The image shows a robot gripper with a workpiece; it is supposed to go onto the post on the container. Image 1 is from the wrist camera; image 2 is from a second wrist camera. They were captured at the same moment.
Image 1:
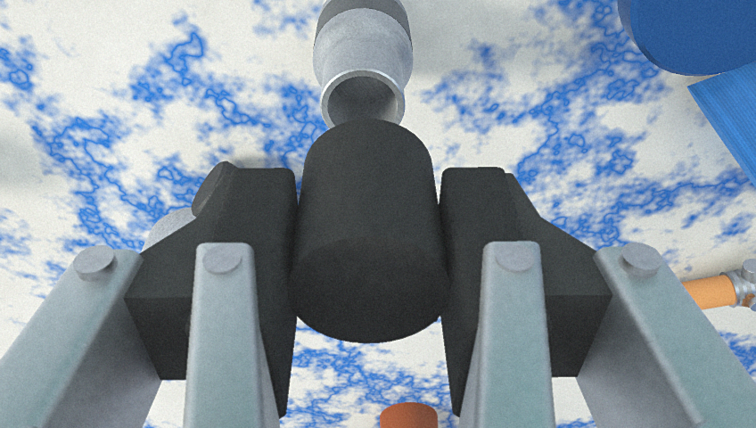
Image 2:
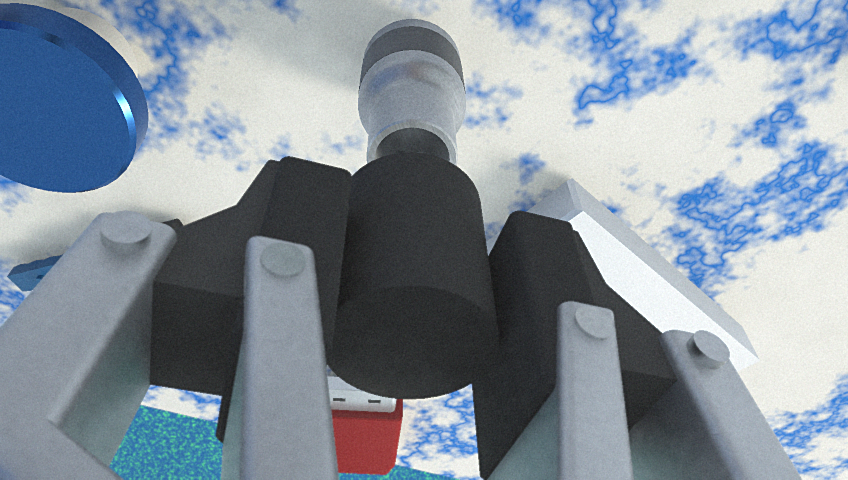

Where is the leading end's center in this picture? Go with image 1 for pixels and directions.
(368,172)
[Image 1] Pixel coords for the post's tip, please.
(362,108)
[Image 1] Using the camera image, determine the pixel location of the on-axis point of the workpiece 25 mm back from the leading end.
(368,284)
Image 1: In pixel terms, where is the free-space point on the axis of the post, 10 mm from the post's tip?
(362,137)
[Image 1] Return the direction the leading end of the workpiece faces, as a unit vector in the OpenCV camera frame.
[-0.01, -0.66, 0.75]
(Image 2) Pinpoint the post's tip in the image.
(412,160)
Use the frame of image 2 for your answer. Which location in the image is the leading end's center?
(410,210)
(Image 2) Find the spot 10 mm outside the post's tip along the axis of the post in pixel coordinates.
(412,194)
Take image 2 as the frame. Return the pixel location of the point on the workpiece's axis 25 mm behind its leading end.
(410,336)
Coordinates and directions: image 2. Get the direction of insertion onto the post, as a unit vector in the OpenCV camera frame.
[-0.01, -0.66, 0.75]
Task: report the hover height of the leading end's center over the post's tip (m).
0.0173 m
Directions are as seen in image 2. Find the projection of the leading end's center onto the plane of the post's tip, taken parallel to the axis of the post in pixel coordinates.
(410,148)
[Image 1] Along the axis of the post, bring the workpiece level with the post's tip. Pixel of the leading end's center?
(368,118)
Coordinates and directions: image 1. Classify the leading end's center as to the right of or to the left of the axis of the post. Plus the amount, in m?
right, 0.0011 m
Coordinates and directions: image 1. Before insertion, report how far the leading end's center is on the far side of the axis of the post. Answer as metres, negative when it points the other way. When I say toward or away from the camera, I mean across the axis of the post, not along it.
0.0023
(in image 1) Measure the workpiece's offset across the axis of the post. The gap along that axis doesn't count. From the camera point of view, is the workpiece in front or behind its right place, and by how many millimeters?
Behind, 2.3 mm
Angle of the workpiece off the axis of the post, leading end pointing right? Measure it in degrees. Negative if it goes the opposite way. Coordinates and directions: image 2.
0
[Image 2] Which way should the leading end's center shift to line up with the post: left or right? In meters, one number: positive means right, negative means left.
0.0004
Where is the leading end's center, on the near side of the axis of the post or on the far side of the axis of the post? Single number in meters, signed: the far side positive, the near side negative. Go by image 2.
-0.0025
